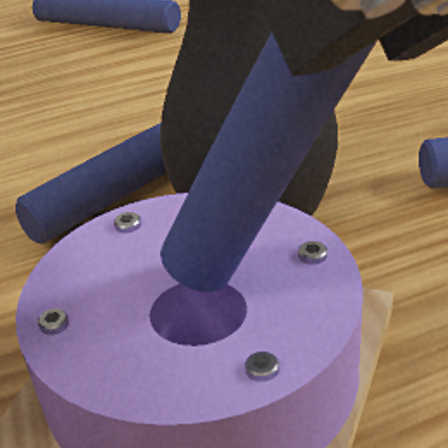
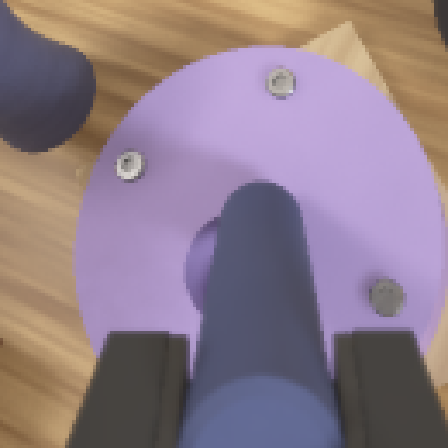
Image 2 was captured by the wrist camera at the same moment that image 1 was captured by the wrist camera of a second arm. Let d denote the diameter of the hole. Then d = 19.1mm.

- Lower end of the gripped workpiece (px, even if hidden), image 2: [261, 222]
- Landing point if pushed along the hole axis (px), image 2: [266, 225]
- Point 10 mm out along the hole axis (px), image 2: [218, 261]
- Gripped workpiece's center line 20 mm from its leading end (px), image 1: [232, 196]
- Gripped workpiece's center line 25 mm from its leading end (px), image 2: [261, 269]
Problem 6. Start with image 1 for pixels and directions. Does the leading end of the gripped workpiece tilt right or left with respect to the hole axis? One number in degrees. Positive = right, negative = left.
-25
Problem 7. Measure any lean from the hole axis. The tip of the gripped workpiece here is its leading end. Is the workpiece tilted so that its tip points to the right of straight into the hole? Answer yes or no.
no
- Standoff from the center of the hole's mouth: 4.0 mm
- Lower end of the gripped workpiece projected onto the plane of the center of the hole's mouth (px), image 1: [196, 281]
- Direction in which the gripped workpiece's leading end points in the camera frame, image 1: [-0.46, 0.64, 0.61]
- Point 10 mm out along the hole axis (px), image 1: [192, 271]
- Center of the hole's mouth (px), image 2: [234, 267]
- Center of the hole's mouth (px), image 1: [198, 311]
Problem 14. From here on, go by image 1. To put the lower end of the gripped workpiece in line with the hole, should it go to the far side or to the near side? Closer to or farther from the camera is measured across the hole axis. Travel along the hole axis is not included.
Near side
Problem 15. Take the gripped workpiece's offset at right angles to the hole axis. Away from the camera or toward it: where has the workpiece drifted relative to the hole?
Away from it
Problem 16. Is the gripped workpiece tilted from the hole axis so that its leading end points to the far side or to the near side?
Far side
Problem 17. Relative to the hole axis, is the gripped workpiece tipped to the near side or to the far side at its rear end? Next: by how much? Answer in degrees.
12 degrees to the near side
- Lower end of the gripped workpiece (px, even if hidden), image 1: [194, 265]
